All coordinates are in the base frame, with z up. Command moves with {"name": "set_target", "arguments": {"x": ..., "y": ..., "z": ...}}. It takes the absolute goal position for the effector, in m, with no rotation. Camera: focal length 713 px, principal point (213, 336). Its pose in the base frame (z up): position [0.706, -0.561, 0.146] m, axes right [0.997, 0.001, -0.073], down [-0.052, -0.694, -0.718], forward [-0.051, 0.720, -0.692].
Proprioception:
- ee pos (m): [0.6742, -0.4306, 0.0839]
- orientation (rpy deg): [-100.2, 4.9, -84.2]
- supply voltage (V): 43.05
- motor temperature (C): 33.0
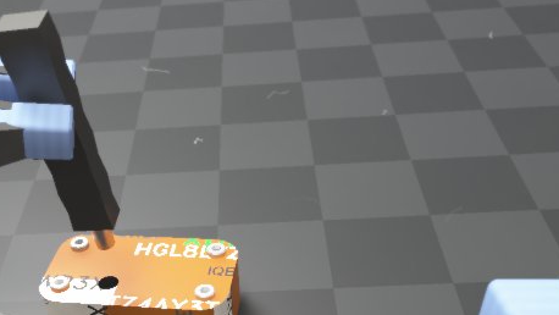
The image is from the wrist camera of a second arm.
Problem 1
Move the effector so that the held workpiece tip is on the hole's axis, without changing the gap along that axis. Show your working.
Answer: Now at [0.6742, -0.4306, 0.0839]
Move by [-0.0019, 0.0013, 0.0000]
x: 0.6742 - 0.0019 = 0.6723
y: -0.4306 + 0.0013 = -0.4293
z: 0.0839 + 0.0000 = 0.0839
Final answer: {"name": "set_target", "arguments": {"x": 0.6723, "y": -0.4293, "z": 0.0839}}
